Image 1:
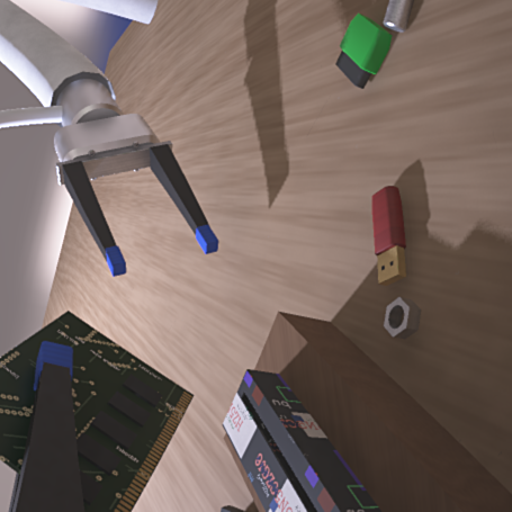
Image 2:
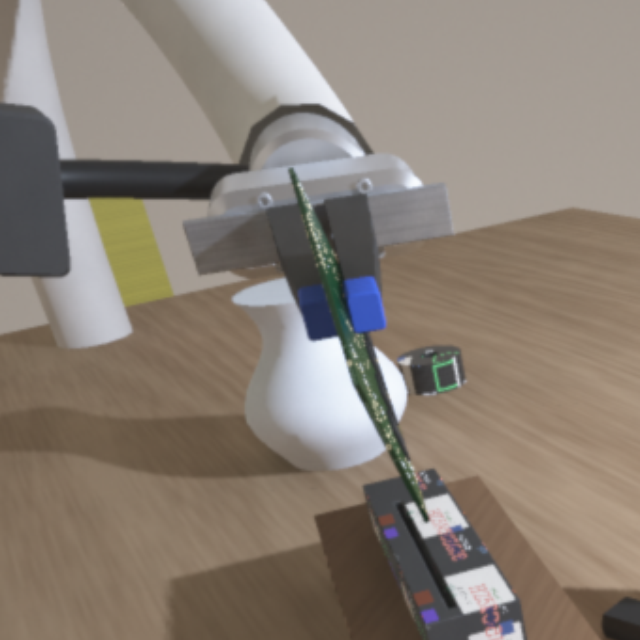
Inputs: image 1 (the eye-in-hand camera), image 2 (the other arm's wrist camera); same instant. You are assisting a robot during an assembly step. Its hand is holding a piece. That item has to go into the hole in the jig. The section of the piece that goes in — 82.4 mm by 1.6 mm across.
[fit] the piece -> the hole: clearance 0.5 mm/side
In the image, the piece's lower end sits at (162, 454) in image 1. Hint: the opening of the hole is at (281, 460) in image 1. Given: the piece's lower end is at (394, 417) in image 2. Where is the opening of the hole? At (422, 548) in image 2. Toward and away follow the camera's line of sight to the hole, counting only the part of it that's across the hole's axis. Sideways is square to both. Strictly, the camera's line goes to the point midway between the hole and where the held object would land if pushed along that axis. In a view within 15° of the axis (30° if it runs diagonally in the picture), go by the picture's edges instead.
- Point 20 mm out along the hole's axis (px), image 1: (230, 456)
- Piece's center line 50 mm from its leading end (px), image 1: (30, 363)
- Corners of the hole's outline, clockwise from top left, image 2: (394, 503), (401, 501), (456, 604), (447, 606)
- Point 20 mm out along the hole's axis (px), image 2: (409, 491)
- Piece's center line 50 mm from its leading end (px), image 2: (331, 290)
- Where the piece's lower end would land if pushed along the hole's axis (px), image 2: (423, 545)
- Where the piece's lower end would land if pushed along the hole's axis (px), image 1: (283, 465)
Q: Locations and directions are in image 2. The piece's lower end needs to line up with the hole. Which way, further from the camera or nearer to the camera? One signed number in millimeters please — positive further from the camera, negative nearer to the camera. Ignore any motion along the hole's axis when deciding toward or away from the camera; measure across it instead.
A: -2
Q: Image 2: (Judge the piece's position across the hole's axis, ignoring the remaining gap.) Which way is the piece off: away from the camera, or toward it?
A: away
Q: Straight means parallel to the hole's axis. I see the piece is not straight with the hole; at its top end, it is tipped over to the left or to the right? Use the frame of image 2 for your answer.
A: It is tipped to the left.
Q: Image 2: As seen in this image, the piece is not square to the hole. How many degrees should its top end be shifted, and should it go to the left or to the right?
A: 9 degrees, to the right
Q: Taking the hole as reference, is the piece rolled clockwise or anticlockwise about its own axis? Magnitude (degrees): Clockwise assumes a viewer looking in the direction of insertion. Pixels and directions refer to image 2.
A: Clockwise, 5 degrees
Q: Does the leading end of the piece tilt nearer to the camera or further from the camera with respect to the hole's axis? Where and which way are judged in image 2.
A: Further
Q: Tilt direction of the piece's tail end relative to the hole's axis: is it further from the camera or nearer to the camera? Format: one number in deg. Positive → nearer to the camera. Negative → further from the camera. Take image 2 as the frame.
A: 29
